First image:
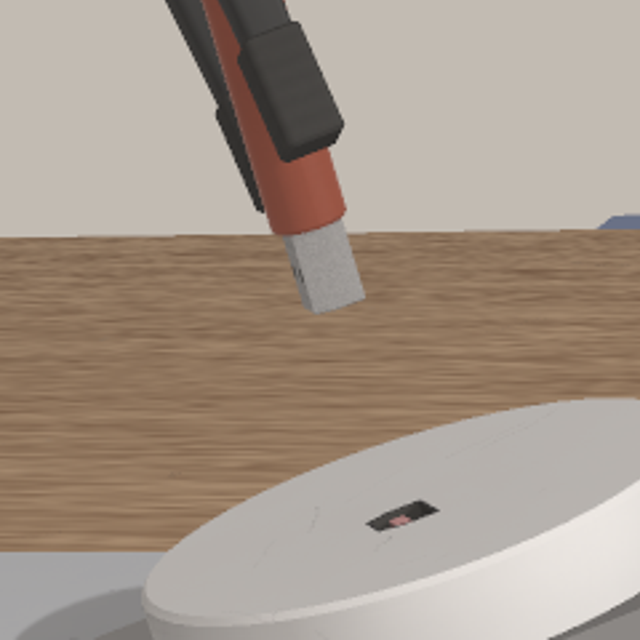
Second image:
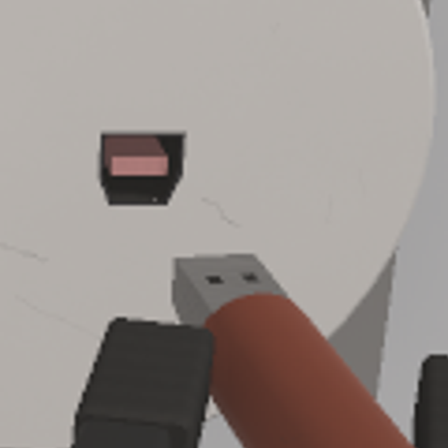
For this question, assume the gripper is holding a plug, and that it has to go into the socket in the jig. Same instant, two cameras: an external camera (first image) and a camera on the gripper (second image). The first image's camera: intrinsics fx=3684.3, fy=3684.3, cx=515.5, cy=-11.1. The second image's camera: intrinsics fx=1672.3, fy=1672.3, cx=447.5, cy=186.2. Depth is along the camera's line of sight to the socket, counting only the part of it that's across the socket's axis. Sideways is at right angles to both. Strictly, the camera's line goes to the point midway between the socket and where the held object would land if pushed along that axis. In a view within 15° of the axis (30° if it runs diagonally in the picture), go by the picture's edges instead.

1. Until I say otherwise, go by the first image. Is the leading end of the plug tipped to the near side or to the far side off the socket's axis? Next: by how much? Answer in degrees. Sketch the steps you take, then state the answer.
Leading end at [333, 303]
10 mm back along its center line: [313, 236]
If it were straight, that would be at [312, 235]
The difference has a component of 0.7 px to the near side
At about 1.25 px/mm, that's 0.7 / 1.25 = 0.6 mm
Its tail end leans asin(0.6 / 10) = 3° that way, so its leading end points to the far side
So: far side, 3 deg
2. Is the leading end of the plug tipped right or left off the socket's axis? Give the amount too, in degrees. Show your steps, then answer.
Leading end at [333, 303]
10 mm back along its center line: [313, 236]
If it were straight, that would be at [312, 235]
The difference has a component of 0.9 px right
At about 7.23 px/mm, that's 0.9 / 7.23 = 0.1 mm
Its tail end leans asin(0.1 / 10) = 1° that way, so its leading end points left
So: left, 1 deg
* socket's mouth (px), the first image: [401, 516]
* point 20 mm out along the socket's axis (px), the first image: [359, 383]
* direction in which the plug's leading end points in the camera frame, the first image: [0.27, 0.95, 0.18]
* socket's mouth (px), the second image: [141, 168]
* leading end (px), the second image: [210, 288]
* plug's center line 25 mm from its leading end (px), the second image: [300, 412]
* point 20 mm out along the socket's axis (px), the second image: [182, 239]
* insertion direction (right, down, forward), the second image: [-0.37, -0.37, 0.85]
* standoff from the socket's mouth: 31.9 mm
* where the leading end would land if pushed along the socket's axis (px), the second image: [141, 169]
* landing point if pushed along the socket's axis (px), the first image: [400, 516]
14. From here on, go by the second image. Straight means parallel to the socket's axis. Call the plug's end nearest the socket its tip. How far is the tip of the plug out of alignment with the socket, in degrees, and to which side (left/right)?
3 degrees, left
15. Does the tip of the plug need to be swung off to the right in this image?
Yes.
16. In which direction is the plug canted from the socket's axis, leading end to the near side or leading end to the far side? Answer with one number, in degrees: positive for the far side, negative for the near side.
-2
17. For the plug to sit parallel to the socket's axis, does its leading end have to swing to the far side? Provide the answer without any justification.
yes
